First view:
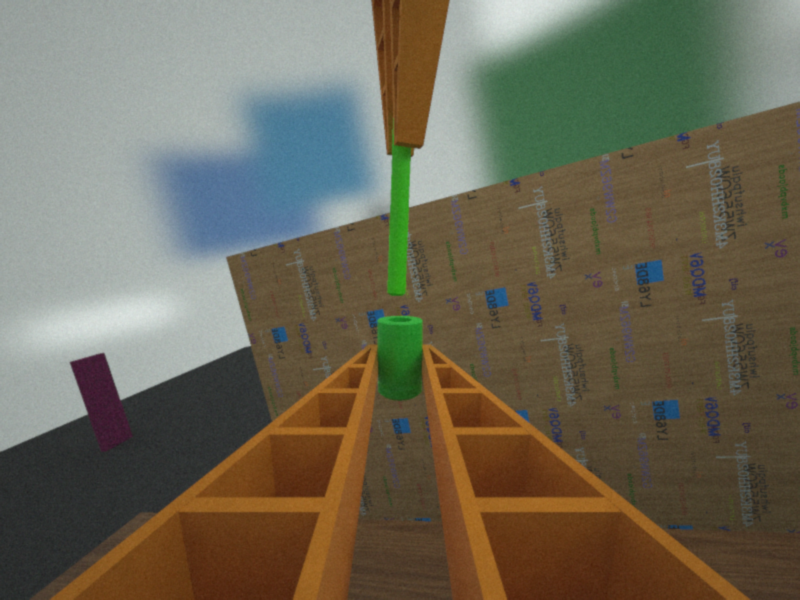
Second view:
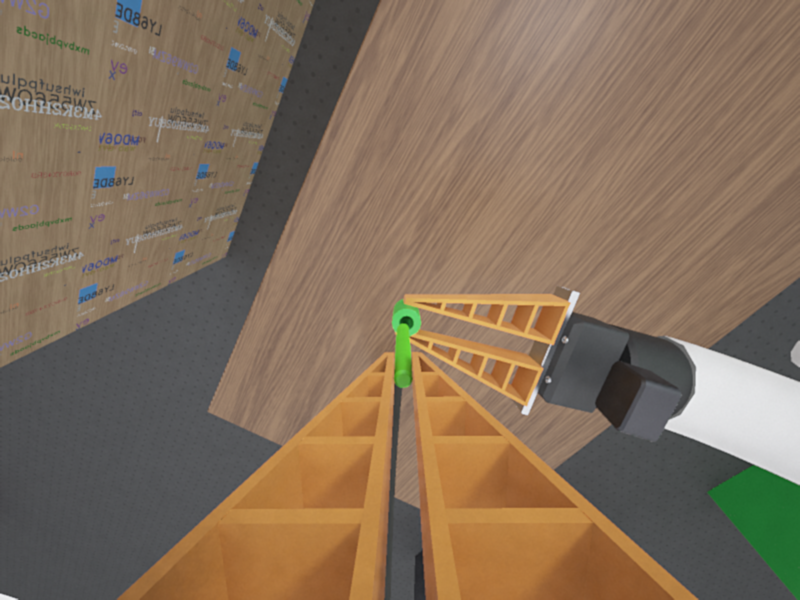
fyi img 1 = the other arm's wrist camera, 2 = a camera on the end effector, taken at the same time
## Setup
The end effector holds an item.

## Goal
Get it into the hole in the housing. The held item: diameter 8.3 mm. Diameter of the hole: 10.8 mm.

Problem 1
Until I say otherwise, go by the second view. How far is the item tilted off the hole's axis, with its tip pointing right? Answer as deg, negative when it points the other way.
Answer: 0
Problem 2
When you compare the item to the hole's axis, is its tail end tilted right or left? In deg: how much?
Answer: 0 degrees
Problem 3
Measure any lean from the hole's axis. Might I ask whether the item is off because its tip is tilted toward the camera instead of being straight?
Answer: No
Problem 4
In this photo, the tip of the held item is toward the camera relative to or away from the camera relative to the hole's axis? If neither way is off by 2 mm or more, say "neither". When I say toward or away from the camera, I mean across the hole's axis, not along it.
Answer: neither
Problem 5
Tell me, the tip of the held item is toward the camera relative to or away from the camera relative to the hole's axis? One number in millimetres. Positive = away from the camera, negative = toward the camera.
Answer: 0.9
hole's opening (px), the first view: [400, 319]
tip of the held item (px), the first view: [396, 295]
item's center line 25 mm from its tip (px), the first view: [398, 239]
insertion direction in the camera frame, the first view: [0.00, 0.99, 0.13]
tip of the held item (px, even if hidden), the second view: [402, 329]
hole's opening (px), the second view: [406, 323]
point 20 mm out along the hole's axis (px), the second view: [406, 332]
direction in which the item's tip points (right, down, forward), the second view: [0.01, -0.19, 0.98]
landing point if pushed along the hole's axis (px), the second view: [402, 324]
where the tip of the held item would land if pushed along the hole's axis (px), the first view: [396, 318]
